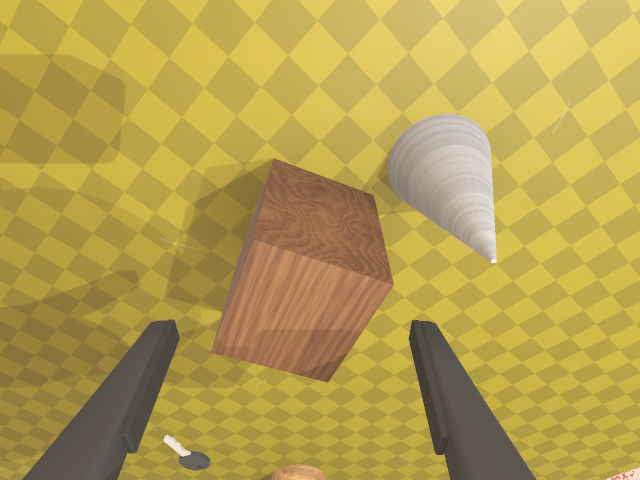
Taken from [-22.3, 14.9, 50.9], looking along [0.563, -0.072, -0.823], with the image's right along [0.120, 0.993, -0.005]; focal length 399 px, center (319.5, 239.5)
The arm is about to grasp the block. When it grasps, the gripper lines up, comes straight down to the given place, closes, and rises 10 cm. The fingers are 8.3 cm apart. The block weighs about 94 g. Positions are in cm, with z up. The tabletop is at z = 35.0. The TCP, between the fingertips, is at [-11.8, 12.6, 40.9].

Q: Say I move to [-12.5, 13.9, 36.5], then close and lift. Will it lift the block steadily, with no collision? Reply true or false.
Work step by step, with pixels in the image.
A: Open fingertips: [230, 238] and [421, 239]
Their height above the table: 1.5 cm
Way in: clear.
The fingers overlap it by 4.6 cm from their tips.
Width at the pads: 5.3 cm
Once gripped, the pads press on it about 20° from head-on.
Weight: about 94 g
Center of mass: [300, 266], 0.3 cm horizontally from the middle of where it's gripped
The pads can hold that.
Answer: true
